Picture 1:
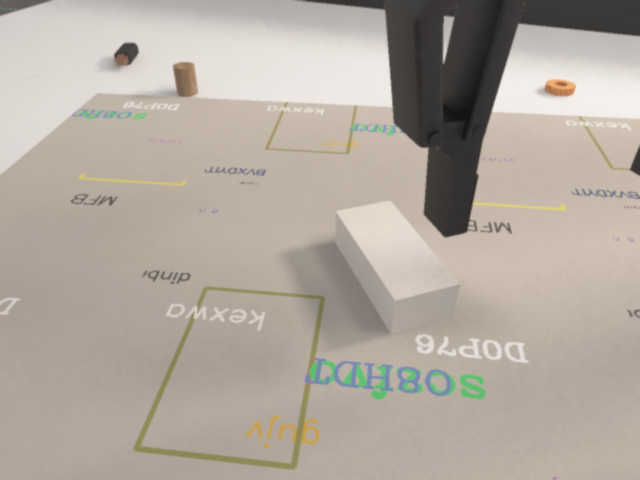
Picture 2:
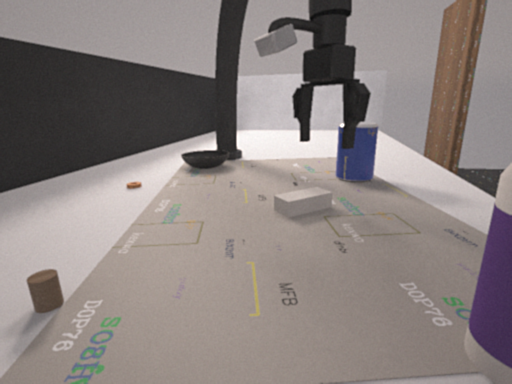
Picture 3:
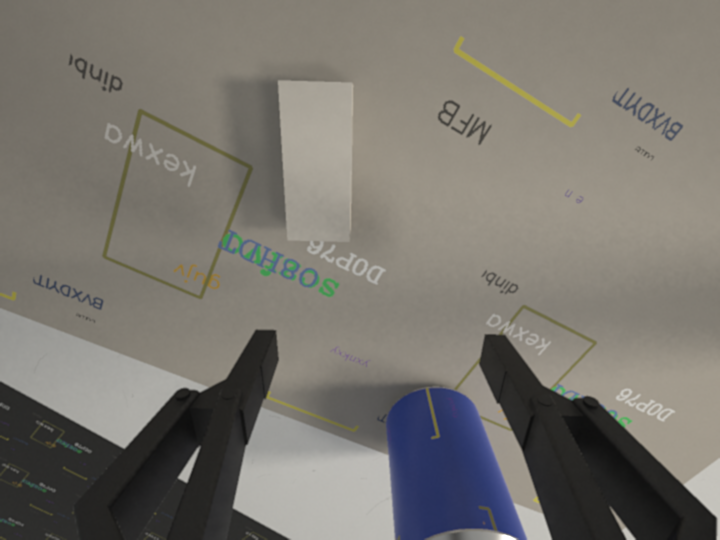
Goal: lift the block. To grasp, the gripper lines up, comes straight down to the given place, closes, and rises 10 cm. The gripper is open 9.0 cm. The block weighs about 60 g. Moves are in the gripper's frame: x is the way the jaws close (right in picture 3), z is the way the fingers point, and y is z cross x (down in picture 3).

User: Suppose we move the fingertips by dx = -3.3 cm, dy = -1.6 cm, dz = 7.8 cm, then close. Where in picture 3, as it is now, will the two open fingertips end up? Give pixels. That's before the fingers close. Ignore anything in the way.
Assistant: (250, 248) and (394, 251)

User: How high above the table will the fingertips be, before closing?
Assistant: 0.8 cm

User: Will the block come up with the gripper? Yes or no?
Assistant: No

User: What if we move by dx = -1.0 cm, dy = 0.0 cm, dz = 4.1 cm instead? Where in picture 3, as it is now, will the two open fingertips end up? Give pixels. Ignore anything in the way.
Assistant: (275, 300) and (440, 303)

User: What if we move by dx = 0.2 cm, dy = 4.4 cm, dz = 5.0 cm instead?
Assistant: (303, 355) and (448, 358)
